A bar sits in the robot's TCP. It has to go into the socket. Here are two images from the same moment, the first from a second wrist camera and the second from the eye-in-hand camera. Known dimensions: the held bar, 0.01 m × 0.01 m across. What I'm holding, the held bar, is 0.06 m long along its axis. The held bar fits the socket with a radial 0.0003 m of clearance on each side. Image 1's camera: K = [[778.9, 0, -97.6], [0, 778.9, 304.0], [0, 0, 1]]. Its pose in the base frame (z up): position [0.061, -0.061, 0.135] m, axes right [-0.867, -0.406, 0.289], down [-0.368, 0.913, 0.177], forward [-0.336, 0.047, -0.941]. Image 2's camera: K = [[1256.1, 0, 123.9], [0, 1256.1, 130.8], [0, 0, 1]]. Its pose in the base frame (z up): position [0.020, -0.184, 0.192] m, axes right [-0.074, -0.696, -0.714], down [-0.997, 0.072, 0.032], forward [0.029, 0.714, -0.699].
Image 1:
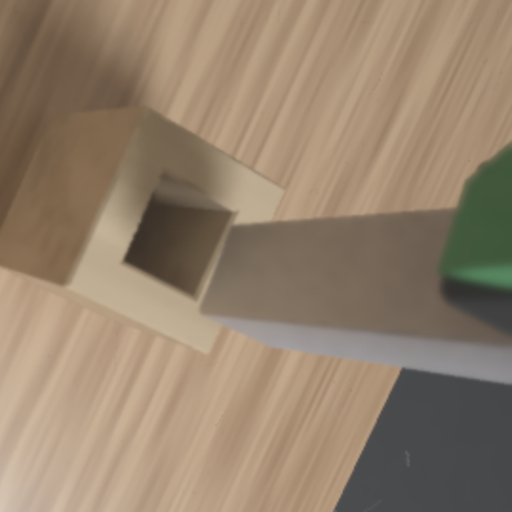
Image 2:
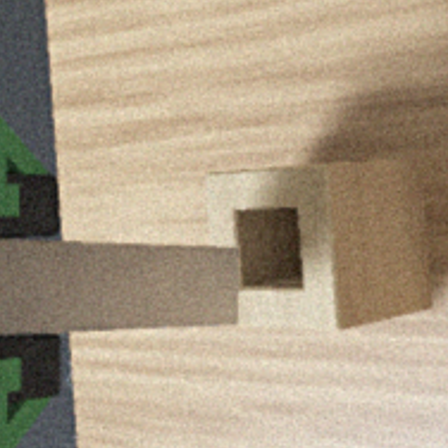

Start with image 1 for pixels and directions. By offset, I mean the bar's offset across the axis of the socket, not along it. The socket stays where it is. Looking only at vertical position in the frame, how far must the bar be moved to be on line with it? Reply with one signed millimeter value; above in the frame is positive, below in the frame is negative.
+3.8 mm

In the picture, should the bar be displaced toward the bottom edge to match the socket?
No

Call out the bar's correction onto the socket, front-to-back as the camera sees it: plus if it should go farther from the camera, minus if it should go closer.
-3.1 mm

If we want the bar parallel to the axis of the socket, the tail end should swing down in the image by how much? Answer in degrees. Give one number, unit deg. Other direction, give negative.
+7

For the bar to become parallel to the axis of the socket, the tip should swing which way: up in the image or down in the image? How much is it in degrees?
Up, 7°

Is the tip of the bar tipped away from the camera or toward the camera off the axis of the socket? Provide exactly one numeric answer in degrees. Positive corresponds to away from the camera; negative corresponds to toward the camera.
+5
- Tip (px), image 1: (254, 286)
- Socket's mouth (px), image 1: (180, 236)
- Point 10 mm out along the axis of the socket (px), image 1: (243, 245)
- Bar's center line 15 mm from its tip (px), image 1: (373, 291)
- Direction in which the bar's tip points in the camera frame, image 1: [-0.22, -0.05, 0.97]
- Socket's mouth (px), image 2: (267, 248)
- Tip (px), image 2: (206, 285)
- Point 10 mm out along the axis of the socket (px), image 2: (218, 255)
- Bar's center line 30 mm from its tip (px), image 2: (45, 286)
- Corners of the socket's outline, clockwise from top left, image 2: (234, 209), (296, 207), (302, 288), (240, 287)
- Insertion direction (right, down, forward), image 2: [0.71, -0.03, 0.70]
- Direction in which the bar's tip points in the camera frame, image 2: [0.65, 0.09, 0.75]
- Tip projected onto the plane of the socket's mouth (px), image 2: (253, 277)
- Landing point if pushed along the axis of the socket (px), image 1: (195, 273)
